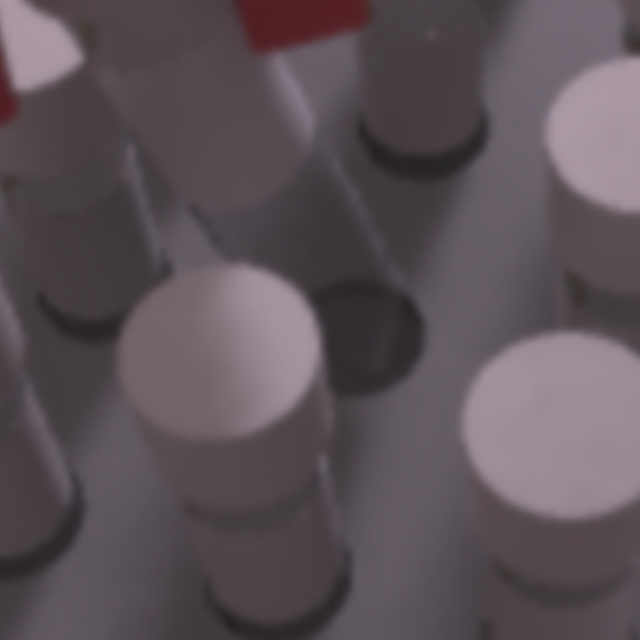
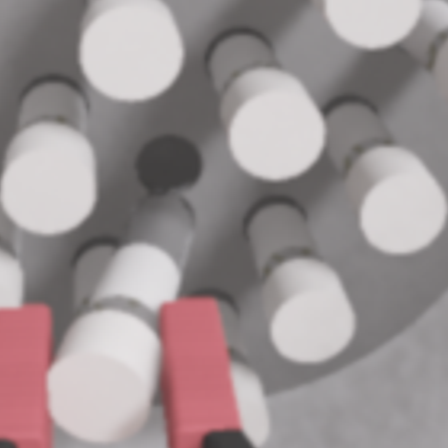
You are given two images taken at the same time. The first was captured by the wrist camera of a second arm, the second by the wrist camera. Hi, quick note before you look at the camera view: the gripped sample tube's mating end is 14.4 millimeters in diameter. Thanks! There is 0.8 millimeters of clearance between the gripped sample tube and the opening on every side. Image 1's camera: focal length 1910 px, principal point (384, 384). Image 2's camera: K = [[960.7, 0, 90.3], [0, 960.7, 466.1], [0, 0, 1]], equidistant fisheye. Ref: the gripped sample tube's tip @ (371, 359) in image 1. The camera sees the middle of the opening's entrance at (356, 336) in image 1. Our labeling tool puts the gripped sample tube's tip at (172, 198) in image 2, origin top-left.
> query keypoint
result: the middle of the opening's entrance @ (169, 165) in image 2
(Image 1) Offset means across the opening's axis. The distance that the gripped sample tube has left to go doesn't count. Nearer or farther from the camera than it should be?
nearer

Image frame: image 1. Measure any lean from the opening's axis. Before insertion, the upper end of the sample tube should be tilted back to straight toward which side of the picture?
Right

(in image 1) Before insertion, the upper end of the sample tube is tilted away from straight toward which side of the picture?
Left
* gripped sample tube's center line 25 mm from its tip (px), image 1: (297, 239)
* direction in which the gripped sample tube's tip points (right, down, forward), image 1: [0.29, 0.47, 0.84]
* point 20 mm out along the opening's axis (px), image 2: (176, 202)
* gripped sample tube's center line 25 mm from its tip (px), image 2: (155, 242)
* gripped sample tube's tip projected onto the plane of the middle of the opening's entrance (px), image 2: (170, 189)
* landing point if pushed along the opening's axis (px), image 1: (374, 381)

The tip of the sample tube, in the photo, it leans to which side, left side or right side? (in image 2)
right

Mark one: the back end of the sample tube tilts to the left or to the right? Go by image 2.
left
